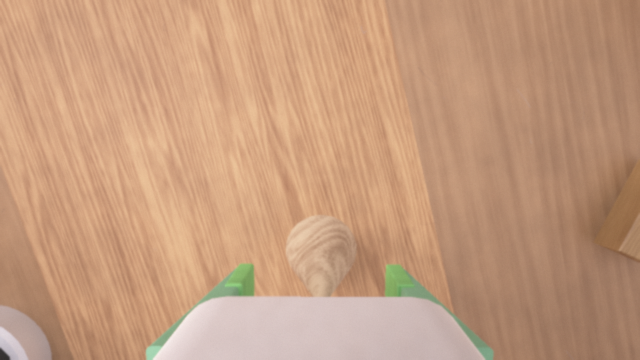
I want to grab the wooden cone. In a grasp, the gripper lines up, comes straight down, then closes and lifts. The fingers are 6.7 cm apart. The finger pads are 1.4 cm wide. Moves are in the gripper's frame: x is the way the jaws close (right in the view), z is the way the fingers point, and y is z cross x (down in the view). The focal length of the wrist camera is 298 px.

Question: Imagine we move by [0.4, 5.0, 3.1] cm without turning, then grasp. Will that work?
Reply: No

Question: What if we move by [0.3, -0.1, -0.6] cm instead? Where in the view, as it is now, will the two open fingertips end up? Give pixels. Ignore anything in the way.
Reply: [257, 283] and [393, 283]

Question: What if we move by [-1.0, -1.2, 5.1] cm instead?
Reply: [256, 228] and [355, 229]
